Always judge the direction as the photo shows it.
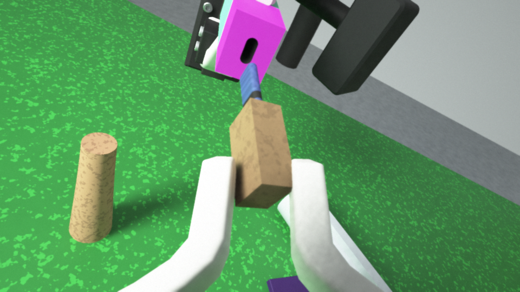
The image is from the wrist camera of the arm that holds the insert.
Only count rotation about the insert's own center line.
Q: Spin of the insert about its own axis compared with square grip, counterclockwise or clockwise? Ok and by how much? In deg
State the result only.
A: 28° clockwise
